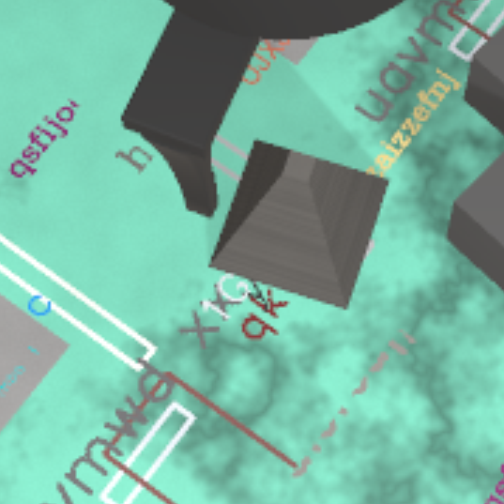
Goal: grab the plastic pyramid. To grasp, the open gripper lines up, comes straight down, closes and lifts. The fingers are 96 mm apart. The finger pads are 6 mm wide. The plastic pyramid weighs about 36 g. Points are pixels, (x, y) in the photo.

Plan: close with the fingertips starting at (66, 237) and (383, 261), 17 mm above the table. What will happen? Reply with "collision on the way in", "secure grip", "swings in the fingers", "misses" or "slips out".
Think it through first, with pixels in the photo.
Way in: clear.
The fingers overlap it by 13 mm from their tips.
They meet a corner or a slope.
That's too steep for friction to hold.
Answer: slips out
